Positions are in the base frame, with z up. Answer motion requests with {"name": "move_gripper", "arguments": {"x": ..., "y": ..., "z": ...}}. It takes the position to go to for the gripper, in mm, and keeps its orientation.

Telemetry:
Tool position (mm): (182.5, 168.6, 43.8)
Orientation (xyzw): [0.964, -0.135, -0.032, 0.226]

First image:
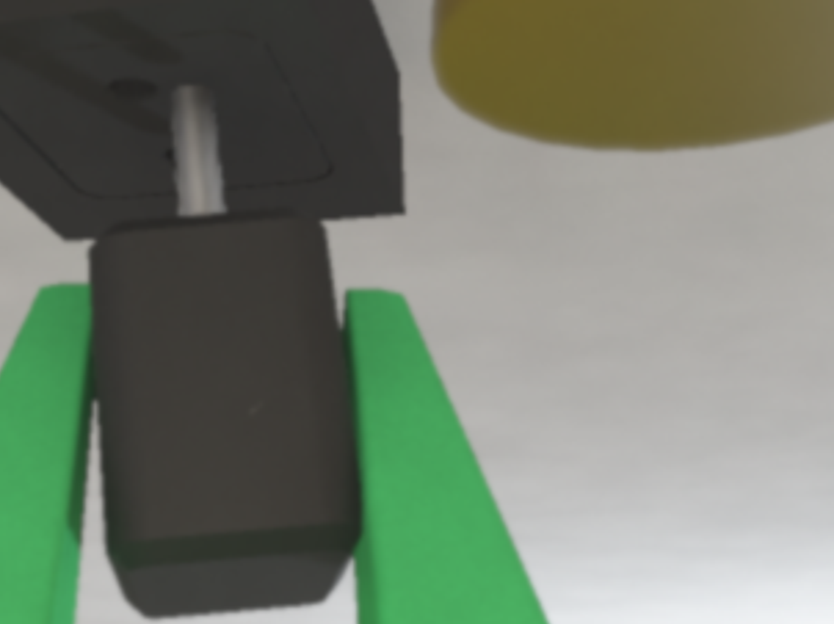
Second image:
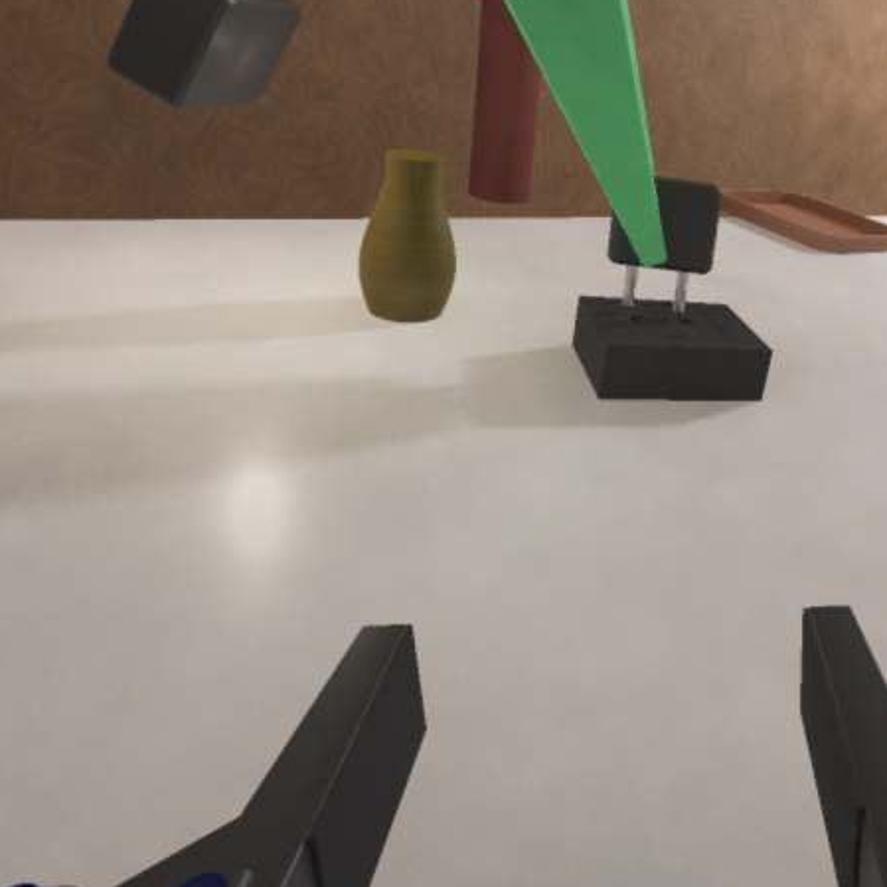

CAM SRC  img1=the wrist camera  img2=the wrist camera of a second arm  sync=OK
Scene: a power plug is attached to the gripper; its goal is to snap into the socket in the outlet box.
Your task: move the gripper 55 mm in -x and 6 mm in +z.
{"name": "move_gripper", "arguments": {"x": 127.5, "y": 168.6, "z": 49.8}}
